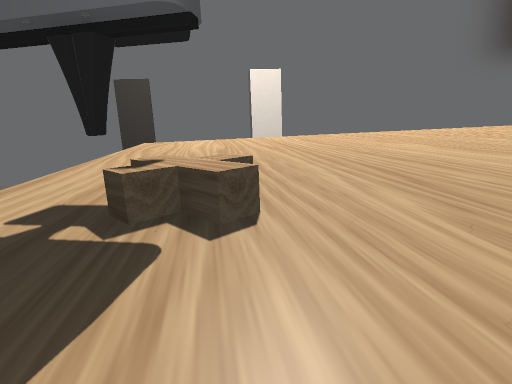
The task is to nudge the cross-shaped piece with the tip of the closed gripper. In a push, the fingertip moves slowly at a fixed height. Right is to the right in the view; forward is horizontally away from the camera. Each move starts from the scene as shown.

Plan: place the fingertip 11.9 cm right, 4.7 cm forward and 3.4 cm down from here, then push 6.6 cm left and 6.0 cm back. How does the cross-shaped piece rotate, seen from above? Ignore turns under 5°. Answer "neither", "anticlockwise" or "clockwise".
clockwise

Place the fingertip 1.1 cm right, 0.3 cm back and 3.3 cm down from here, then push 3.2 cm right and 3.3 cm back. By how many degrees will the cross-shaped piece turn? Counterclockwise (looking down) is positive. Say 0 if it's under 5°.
35

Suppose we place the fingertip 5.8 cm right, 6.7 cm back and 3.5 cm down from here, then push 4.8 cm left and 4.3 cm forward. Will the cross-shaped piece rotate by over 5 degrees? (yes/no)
yes
